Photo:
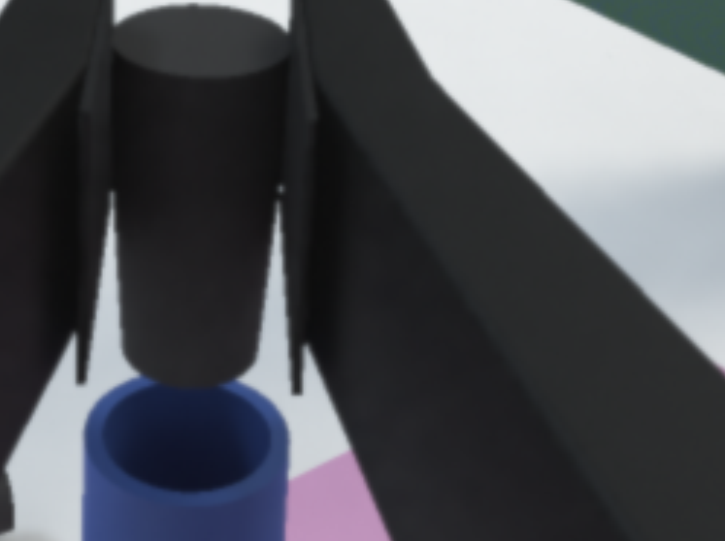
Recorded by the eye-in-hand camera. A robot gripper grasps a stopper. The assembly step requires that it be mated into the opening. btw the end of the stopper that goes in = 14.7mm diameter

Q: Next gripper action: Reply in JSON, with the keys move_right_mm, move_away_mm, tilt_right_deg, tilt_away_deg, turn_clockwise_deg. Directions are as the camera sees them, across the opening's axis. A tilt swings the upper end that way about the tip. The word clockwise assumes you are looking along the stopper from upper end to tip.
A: {"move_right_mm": 0.0, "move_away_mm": 0.1, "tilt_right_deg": 0, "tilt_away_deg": 0, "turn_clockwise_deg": 0}
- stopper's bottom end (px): (189,345)
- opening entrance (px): (186,433)
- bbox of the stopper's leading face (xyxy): [121, 306, 258, 388]
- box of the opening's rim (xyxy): [102, 381, 271, 492]
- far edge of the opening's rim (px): (188,381)
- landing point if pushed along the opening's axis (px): (186,434)
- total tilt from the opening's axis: 0°
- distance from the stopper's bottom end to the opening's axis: 0.1 mm
